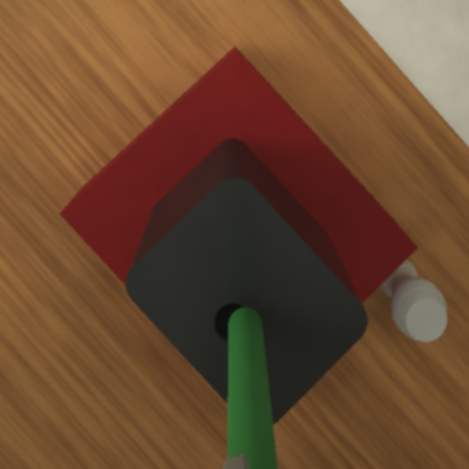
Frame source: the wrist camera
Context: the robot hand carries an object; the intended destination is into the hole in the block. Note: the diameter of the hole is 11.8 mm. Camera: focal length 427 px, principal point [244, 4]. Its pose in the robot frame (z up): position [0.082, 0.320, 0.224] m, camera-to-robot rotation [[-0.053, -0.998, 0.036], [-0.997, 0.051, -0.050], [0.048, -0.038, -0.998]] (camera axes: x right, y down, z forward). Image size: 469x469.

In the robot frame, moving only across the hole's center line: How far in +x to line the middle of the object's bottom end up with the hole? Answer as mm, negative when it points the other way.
-1

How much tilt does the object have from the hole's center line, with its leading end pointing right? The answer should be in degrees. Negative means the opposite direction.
1

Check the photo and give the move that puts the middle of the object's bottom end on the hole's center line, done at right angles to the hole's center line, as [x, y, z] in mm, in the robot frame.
[-1.1, 4.1, 0.0]

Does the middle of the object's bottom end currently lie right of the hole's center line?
yes

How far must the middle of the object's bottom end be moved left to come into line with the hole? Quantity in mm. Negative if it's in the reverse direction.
4

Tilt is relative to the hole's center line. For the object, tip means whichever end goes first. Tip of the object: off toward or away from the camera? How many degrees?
Away, 3°

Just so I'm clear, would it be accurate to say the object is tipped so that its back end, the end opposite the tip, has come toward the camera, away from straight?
Yes

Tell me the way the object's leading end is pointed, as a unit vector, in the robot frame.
[-0.05, -0.01, -1.00]
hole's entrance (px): [232, 322]
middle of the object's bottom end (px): [245, 325]
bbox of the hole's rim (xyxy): [215, 304, 250, 340]
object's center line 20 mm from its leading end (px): [247, 372]
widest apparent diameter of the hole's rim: 37 px
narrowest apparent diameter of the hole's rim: 35 px
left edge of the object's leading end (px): [228, 326]
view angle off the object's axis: 32°
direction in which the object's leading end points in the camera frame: [-0.03, 0.09, 1.00]
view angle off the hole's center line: 35°
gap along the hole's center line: 3 mm
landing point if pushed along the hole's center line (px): [244, 318]
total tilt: 3°
